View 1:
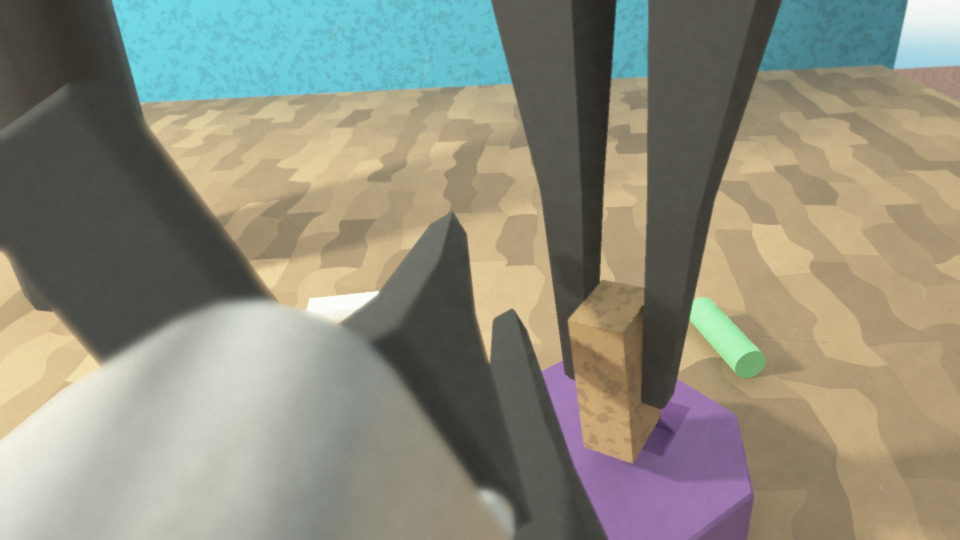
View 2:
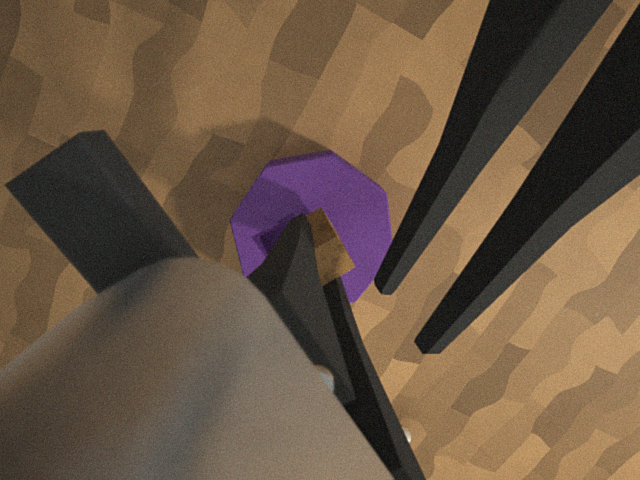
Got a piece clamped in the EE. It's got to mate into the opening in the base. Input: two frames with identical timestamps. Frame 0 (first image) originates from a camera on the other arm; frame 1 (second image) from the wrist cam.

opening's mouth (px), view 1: (645, 420)
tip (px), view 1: (622, 431)
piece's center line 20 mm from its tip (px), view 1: (617, 376)
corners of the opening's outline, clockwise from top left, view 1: (630, 389), (690, 407), (662, 457), (599, 434)
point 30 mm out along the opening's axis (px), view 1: (651, 337)
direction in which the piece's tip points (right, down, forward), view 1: [0.17, 0.85, 0.50]
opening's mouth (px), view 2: (282, 240)
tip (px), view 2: (311, 229)
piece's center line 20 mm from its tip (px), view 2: (316, 244)
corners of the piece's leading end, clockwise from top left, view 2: (285, 228), (321, 206), (336, 231), (301, 252)
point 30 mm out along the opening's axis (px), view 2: (276, 263)
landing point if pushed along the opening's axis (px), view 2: (311, 224)
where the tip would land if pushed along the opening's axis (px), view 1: (621, 453)

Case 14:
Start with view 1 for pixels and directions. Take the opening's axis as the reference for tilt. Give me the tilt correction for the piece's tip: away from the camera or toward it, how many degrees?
Toward the camera, 4°

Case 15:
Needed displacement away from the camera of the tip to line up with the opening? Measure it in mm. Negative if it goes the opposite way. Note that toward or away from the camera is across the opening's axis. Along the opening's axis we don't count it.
15.0

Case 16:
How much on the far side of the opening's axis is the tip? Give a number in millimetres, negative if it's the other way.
-15.0

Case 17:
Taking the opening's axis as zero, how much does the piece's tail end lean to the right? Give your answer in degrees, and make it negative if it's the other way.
-5

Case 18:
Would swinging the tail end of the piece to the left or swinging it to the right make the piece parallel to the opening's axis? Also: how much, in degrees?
5 degrees right

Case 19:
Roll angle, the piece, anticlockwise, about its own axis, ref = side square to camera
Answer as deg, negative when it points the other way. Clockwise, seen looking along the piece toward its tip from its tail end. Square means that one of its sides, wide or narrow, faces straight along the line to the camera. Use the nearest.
-28
